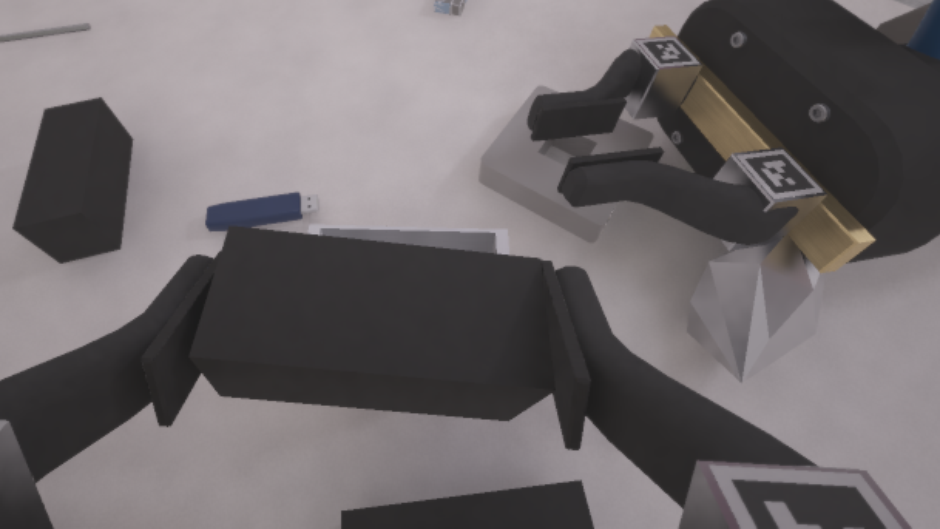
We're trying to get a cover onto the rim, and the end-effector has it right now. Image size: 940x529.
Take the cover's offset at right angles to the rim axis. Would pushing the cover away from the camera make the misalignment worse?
No
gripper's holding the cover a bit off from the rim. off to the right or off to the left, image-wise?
to the left
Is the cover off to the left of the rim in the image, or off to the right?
It's off to the left.
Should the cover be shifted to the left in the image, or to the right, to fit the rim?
It should be shifted to the right.
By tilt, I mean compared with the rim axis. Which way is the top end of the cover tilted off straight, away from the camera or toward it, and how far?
Toward the camera, 3 degrees
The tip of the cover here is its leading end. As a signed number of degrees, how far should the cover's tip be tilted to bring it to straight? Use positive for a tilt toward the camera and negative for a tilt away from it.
+3°
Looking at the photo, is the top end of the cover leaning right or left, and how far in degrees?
Right, 9°
